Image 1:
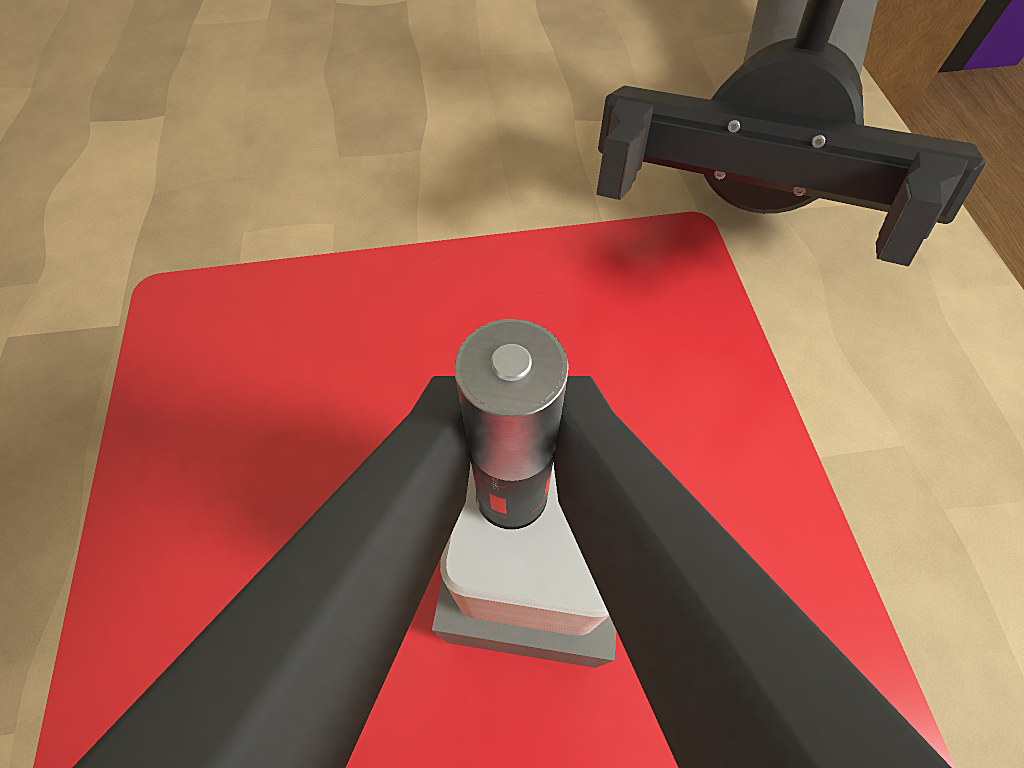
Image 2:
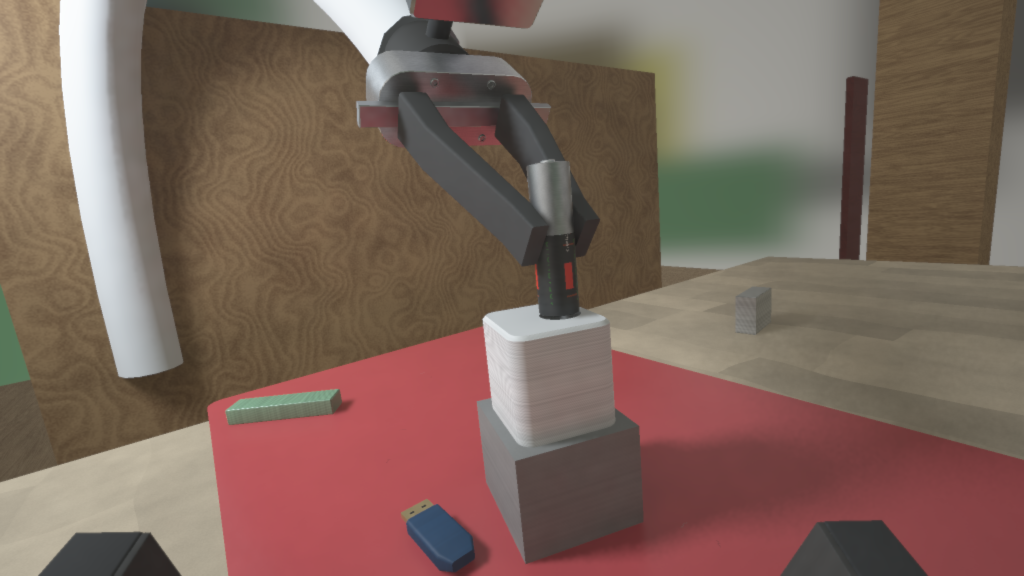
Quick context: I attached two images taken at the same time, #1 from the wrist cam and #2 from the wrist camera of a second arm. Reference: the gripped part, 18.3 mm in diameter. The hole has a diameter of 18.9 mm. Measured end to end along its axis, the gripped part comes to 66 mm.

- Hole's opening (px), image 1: (511, 493)
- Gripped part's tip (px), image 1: (512, 492)
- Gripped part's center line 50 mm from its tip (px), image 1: (511, 406)
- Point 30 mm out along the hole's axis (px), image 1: (511, 449)
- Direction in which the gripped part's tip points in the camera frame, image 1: [0.00, 0.48, 0.88]
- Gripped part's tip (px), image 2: (559, 311)
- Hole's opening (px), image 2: (559, 314)
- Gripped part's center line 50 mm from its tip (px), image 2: (550, 199)
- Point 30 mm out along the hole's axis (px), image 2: (554, 248)
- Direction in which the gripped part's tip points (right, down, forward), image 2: [0.09, 0.98, 0.18]
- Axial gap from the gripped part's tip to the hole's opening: 1.2 mm
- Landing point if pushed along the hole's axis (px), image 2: (559, 314)
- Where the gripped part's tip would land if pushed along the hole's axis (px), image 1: (512, 493)
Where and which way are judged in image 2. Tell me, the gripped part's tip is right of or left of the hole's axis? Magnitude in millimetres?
Left, 0.2 mm
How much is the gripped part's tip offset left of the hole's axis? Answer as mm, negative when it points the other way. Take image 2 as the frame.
0.2
